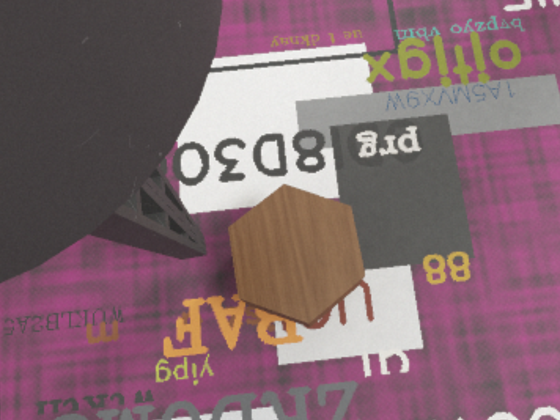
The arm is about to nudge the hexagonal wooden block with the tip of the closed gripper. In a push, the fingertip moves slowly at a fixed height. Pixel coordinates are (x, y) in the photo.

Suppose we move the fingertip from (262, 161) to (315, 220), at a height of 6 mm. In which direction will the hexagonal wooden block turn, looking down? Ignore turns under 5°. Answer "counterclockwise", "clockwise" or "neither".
clockwise
